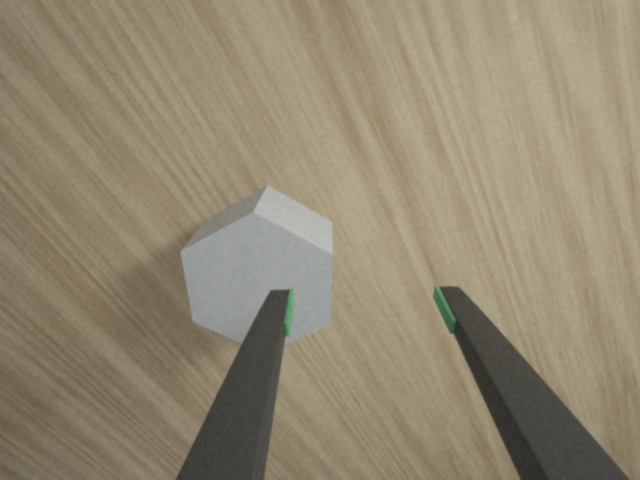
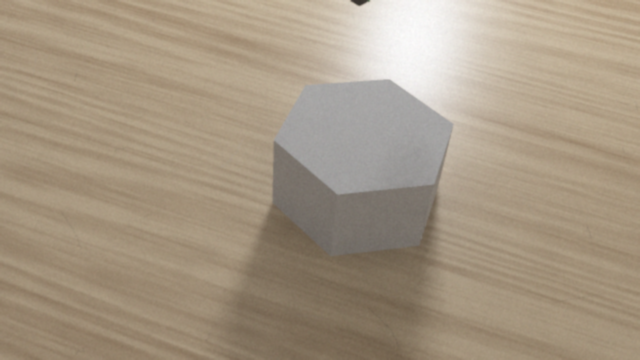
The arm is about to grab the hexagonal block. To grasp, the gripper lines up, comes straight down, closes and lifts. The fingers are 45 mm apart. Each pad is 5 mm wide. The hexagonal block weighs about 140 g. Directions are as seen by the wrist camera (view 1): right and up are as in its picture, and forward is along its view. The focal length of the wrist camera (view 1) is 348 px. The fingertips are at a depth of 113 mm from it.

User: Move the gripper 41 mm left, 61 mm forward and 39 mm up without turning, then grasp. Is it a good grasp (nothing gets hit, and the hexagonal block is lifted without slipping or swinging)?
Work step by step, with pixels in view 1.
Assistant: Open fingertips: (221, 196) and (311, 194)
Their height above the table: 10 mm
Way in: clear.
The fingers overlap it by 29 mm from their tips.
They meet a corner or a slope.
That's too steep for friction to hold.
Answer: No.
